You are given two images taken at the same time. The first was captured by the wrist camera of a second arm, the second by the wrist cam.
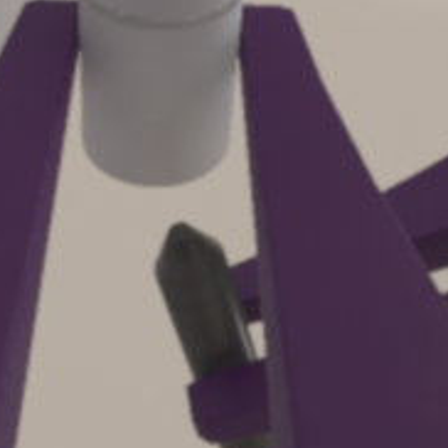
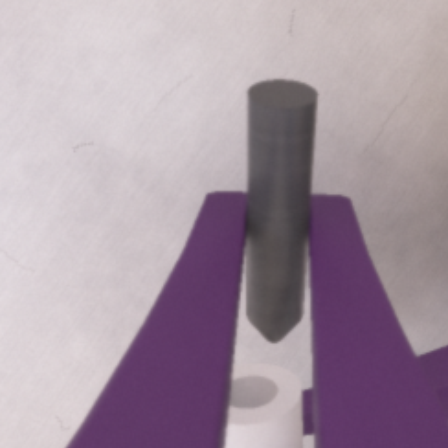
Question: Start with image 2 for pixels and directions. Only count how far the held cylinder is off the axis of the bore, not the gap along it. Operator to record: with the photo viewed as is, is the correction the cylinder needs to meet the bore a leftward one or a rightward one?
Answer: Leftward

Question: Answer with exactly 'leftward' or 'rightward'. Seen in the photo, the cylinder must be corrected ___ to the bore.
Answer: leftward

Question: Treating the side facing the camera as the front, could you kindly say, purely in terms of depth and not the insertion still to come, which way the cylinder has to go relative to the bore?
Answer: Toward the back

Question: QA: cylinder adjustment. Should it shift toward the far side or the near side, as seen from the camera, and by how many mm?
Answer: Far side, 3 mm

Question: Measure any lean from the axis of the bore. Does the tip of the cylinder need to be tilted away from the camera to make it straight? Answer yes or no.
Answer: no

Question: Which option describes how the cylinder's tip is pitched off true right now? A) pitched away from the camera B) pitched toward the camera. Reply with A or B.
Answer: A

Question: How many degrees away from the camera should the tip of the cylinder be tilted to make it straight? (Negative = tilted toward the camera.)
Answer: -16°

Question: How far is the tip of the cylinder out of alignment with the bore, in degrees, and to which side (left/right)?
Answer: 3 degrees, left
